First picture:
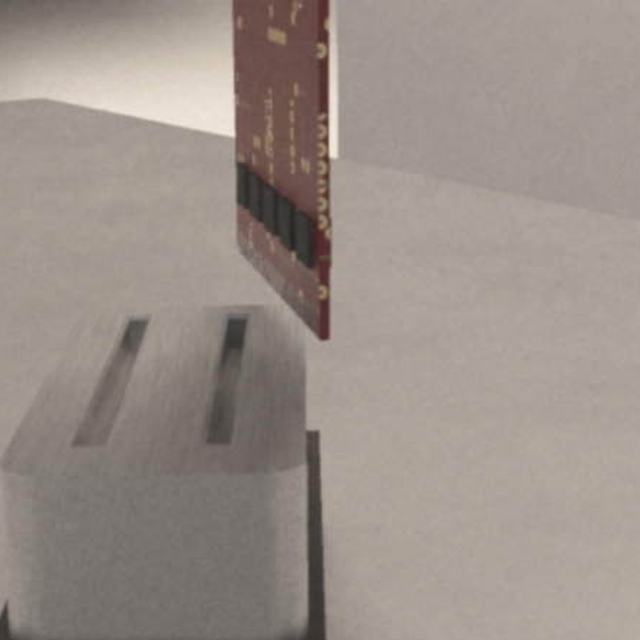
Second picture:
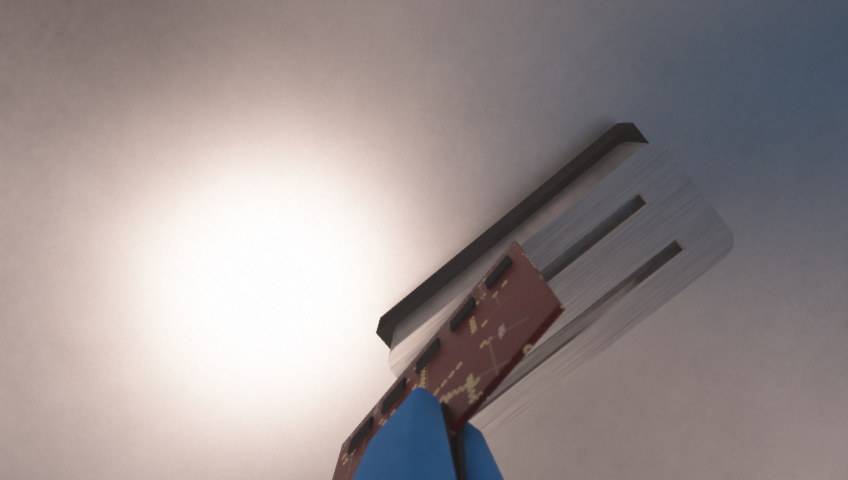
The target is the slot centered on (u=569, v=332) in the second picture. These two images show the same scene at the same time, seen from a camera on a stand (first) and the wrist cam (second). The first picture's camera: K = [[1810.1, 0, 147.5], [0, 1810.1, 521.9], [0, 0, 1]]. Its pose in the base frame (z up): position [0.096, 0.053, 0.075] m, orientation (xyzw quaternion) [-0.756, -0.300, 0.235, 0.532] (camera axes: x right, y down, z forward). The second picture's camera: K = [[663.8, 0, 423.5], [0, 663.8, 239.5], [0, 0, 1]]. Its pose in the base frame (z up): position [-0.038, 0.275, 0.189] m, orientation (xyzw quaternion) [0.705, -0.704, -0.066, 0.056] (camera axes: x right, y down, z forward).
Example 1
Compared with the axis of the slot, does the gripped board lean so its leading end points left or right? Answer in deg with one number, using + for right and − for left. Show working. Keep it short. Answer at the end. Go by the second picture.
Leading end at [427, 346]
20 mm back along its center line: [427, 373]
If it were straight, that would be at [427, 373]
The difference has a component of 0.0 px left
At about 4.03 px/mm, that's 0.0 / 4.03 = 0.0 mm
Its rear end leans asin(0.0 / 20) = 0° that way
Answer: 0
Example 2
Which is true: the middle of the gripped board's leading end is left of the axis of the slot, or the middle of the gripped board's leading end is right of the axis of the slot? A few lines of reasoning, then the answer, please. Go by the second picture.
Leading end at [427, 346], slot at [569, 332]
Gap along the axis ≈ 5.4 mm
Pushed straight in, it lands at [428, 340]
Its miss has a component of 137.5 px left
Scale that way ≈ 3.54 px/mm
Offset = 137.5 / 3.54 = 38.8 mm
Answer: left
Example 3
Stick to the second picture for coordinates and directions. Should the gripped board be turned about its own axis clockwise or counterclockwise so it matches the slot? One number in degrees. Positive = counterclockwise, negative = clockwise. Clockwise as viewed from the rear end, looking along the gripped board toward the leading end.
-11
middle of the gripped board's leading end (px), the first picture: [278, 290]
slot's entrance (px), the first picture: [117, 371]
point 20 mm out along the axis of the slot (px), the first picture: [111, 239]
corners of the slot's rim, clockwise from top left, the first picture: [129, 316], [148, 316], [101, 444], [76, 444]
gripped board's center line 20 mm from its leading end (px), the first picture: [276, 168]
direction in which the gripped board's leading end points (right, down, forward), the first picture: [0.04, 0.95, 0.32]
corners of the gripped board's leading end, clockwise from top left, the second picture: [510, 244], [514, 248], [350, 443], [345, 439]
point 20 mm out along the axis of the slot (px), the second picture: [585, 356]
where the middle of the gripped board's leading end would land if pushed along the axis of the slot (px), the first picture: [278, 322]
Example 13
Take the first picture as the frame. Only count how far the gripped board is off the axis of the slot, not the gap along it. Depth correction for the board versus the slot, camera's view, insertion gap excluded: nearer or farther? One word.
nearer
